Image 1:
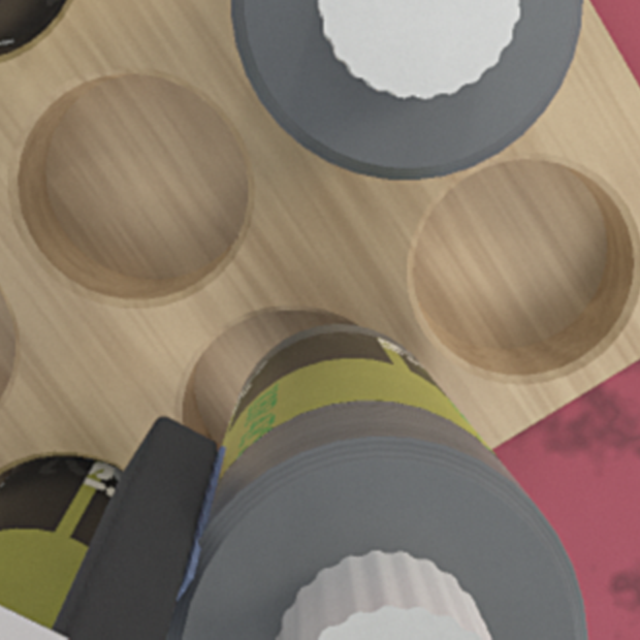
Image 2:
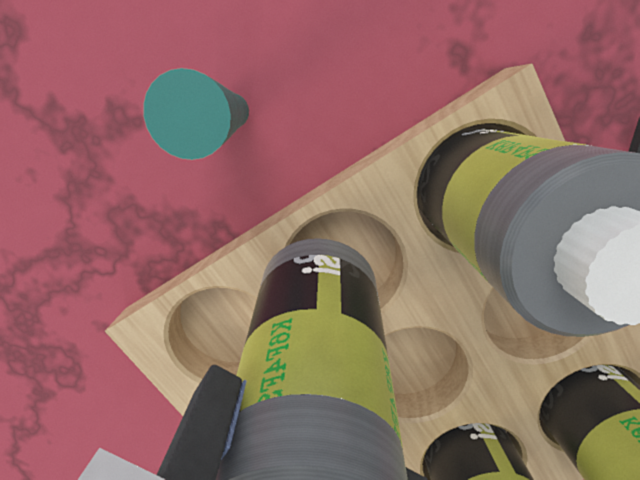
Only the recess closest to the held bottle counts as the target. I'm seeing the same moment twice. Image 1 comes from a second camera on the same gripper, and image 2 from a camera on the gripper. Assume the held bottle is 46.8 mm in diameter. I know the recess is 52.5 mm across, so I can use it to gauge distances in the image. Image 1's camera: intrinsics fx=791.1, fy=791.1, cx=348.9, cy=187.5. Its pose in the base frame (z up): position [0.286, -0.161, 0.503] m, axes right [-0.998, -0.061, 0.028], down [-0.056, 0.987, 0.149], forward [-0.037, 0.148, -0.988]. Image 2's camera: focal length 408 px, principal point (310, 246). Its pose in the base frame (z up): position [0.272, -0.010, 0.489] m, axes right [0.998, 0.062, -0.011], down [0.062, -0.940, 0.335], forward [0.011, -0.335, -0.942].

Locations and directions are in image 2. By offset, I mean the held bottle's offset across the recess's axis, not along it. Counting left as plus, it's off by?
11.2 mm
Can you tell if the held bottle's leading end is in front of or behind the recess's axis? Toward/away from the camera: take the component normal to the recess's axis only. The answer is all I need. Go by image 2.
Behind
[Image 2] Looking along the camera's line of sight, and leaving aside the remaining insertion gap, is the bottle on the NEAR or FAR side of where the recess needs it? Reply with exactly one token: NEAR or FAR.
FAR
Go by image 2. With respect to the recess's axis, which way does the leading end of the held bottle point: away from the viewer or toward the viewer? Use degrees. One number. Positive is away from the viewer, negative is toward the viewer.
-10
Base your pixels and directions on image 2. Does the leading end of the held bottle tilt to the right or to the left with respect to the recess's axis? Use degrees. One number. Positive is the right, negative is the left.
3
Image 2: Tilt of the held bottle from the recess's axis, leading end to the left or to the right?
Right
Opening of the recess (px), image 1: (291, 417)
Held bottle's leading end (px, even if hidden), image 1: (337, 426)
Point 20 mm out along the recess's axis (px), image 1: (287, 458)
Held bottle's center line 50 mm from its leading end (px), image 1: (353, 509)
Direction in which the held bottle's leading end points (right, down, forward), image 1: [-0.06, 0.03, 1.00]
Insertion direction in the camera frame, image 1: [-0.03, -0.15, 0.99]
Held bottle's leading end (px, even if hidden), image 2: (318, 285)
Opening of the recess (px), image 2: (343, 270)
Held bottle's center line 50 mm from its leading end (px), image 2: (314, 379)
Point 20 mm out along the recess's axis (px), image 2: (347, 290)
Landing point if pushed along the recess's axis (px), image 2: (318, 275)
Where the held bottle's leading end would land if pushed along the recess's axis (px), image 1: (337, 407)
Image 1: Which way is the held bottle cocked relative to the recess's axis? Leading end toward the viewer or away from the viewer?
Away
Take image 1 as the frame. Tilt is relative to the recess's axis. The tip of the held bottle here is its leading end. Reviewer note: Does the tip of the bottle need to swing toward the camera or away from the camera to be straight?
The tip needs to swing 11° toward the camera.
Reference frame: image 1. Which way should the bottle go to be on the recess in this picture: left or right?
left
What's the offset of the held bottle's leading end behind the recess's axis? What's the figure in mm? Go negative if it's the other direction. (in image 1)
-2.9
